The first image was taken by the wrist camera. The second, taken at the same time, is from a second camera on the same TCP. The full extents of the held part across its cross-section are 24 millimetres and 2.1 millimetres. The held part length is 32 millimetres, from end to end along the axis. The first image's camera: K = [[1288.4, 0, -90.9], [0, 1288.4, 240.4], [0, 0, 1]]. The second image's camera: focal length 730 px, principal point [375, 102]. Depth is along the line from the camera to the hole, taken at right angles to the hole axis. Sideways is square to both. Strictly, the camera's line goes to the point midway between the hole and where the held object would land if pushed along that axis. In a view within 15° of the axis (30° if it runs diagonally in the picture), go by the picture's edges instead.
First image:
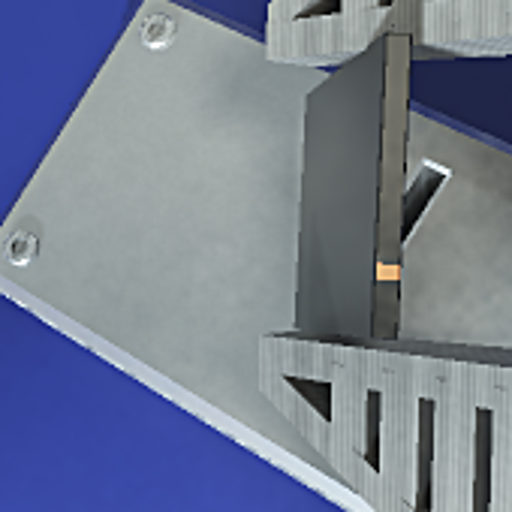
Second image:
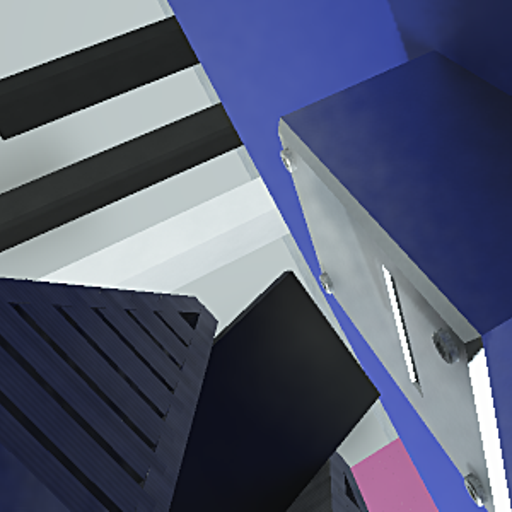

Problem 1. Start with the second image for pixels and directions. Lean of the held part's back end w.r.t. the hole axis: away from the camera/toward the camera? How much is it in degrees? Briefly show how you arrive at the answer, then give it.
If it were straight, the held part would be seen about 82° from end-on
It's seen about 69° from end-on
Its back end leans 82 - 69 = 13° toward the camera, so its leading end points away from the camera
Answer: toward, 13°

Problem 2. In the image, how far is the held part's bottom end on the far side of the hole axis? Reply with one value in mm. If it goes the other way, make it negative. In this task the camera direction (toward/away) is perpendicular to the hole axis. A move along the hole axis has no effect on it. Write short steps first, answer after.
The second image: leading end at [334, 332], hole at [403, 334]
The first image: leading end at [310, 212], hole at [373, 265]
Let g be the gap along the axis, d the offset away from the second image's camera, and s the offset downward in the second image
s ≈ -5.1 mm
In the second image it looks 9.0 mm out along the axis: 0.98 g + 0.22 d + 0.01 s = 9.0
In the first image it looks -4.3 mm across the axis (right is positive): -1.0 d + 0.03 s = -4.3
Solving: g = 8.3 mm, d = 4.1 mm
Answer: +4.1

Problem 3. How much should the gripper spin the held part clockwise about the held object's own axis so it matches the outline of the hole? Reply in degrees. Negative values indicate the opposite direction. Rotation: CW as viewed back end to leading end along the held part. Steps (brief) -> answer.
Across its leading end, its midline runs from [289, 269] to [377, 393]
Matched to the hole, that would run from [313, 276] to [352, 382]
So it's rolled about 28° counterclockwise
Answer: +28

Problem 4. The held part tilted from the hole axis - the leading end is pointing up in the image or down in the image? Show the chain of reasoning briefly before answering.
Leading end at [334, 332]
30 mm back along its center line: [178, 501]
If it were straight, that would be at [140, 440]
The difference has a component of 71.1 px down in the image
At about 7.99 px/mm, that's 71.1 / 7.99 = 8.9 mm
Its back end leans asin(8.9 / 30) = 17° that way, so its leading end points up in the image
Answer: up

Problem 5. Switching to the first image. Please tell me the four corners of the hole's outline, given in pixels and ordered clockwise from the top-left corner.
[424, 163], [446, 173], [322, 369], [302, 357]

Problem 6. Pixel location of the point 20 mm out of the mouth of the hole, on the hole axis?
[356, 212]

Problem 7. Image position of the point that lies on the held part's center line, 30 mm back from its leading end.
[385, 187]

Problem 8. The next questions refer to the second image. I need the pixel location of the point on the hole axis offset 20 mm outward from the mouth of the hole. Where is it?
[280, 405]

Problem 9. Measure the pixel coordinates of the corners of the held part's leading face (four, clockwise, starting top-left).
[285, 270], [292, 269], [381, 394], [373, 392]

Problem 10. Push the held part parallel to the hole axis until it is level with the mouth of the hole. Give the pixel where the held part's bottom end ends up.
[382, 306]

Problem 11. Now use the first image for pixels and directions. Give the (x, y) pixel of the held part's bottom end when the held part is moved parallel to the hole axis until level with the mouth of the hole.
[319, 234]

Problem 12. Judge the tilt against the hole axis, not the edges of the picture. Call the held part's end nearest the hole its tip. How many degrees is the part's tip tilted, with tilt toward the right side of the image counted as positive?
-12°

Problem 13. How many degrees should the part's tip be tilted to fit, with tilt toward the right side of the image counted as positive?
12°
